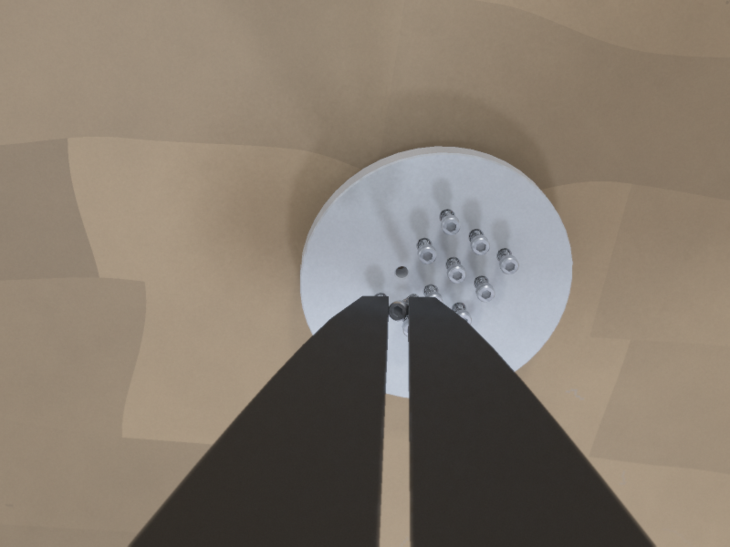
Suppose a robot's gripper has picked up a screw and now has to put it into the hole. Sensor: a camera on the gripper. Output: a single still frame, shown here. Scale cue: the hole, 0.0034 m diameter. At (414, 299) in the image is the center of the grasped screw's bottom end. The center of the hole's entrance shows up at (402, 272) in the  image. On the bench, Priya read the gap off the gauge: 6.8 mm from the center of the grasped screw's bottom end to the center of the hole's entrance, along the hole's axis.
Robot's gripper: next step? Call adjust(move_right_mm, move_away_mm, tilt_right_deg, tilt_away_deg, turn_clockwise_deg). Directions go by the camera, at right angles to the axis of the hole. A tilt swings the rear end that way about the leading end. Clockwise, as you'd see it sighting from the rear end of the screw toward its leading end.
adjust(-1.5, -4.7, 14, 22, 0)
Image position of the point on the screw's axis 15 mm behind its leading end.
(400, 309)
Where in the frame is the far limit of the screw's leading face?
(415, 304)
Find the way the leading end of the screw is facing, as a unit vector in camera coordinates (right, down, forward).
[0.27, -0.13, 0.95]
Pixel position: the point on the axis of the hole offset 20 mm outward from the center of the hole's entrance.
(410, 308)
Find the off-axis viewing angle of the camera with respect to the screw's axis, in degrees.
15.6 degrees
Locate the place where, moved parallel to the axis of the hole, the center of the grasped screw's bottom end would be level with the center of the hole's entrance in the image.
(411, 287)
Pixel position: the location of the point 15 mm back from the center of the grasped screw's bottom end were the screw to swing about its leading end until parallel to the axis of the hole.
(421, 328)
